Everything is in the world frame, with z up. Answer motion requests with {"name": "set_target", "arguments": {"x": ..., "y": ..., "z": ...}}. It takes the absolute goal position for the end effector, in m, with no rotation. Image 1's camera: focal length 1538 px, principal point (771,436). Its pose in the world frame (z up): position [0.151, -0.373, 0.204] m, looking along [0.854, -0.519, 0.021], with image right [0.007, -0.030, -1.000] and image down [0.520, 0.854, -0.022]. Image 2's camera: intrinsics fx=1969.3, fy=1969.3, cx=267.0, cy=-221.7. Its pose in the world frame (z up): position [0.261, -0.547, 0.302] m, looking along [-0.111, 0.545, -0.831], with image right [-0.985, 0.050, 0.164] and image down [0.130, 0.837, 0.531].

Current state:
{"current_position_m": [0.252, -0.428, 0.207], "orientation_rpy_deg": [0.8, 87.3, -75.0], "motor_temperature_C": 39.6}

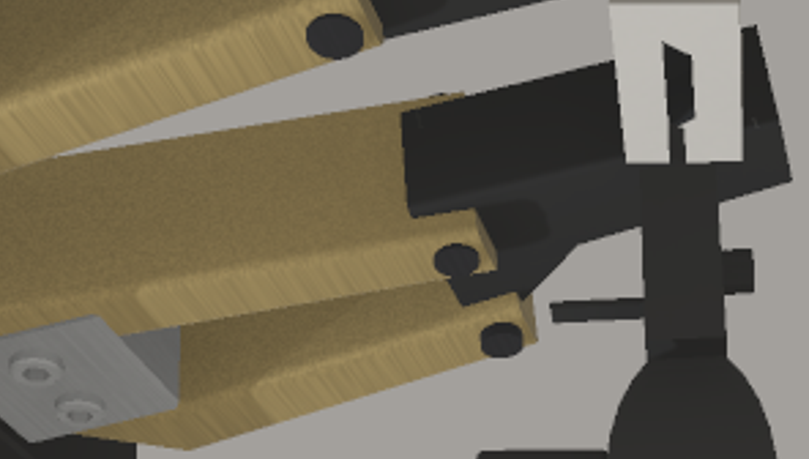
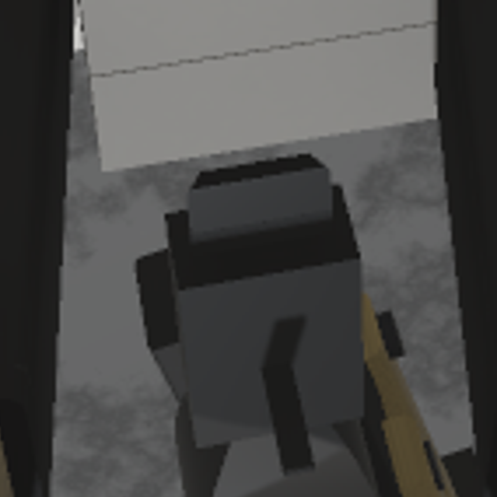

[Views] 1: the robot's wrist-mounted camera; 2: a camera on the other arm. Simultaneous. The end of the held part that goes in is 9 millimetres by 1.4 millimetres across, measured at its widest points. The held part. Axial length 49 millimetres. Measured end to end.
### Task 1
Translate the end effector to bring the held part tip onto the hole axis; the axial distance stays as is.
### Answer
{"name": "set_target", "arguments": {"x": 0.252, "y": -0.428, "z": 0.207}}

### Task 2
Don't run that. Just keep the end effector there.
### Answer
{"name": "set_target", "arguments": {"x": 0.252, "y": -0.428, "z": 0.207}}
